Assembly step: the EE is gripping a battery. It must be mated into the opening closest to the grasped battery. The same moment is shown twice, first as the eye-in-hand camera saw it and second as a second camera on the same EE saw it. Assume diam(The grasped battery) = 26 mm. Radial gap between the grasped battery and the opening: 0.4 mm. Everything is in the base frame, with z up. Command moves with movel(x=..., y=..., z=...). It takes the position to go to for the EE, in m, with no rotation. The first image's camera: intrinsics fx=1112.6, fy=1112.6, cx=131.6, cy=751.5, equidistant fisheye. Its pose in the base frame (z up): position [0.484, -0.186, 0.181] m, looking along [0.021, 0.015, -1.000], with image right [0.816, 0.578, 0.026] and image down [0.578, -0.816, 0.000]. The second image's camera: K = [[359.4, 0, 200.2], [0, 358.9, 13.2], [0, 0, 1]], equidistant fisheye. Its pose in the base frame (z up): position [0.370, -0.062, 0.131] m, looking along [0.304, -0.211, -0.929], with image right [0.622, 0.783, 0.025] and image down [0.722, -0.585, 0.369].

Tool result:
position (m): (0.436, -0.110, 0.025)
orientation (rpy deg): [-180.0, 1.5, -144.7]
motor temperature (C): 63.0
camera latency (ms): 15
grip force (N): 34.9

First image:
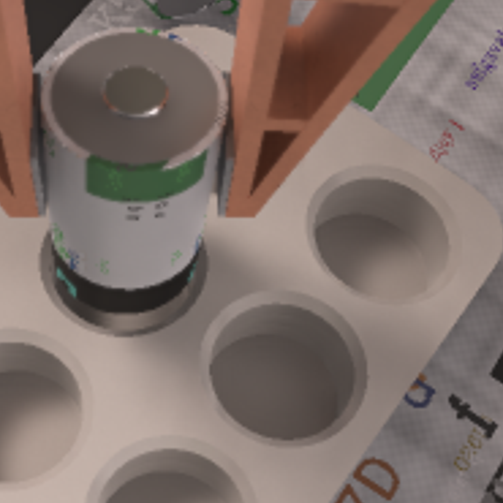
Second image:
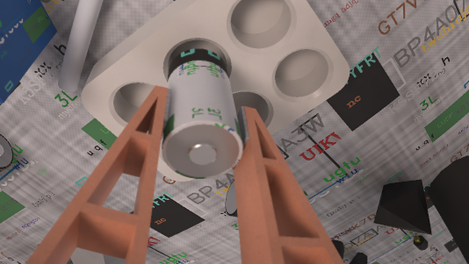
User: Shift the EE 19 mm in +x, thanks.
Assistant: movel(x=0.455, y=-0.110, z=0.025)
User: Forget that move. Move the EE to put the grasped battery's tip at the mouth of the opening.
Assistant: movel(x=0.436, y=-0.110, z=0.020)
